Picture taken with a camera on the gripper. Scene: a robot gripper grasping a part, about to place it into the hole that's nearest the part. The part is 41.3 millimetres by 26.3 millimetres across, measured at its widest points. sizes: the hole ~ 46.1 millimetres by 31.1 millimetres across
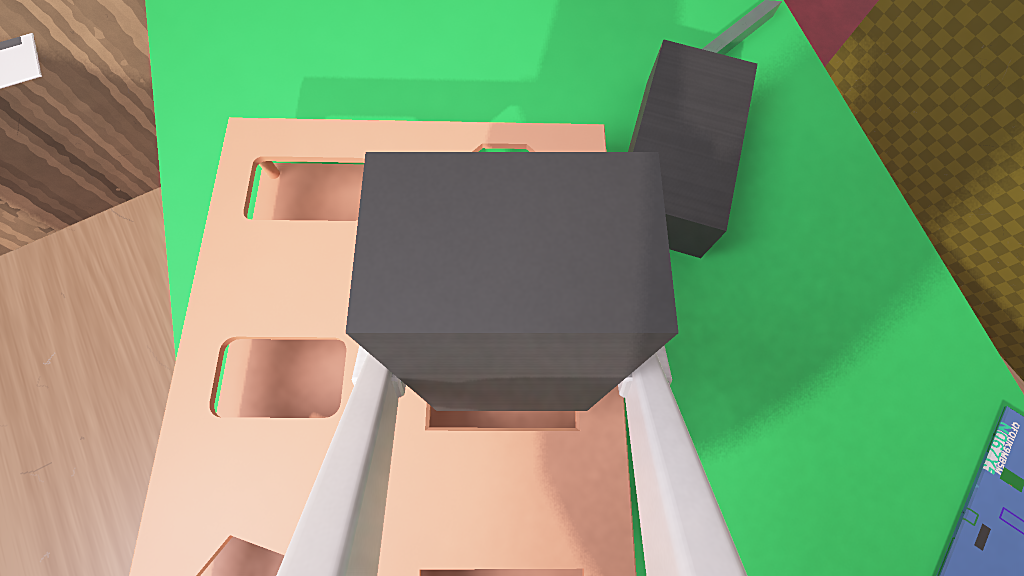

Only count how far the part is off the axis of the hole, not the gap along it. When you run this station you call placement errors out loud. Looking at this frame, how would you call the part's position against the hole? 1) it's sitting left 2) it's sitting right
2

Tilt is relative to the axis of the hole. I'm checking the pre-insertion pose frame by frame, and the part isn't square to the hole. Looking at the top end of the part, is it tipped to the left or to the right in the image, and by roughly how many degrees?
To the left, about 2°

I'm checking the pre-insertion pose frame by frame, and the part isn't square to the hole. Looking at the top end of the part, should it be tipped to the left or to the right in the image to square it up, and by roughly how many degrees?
To the right, about 2°
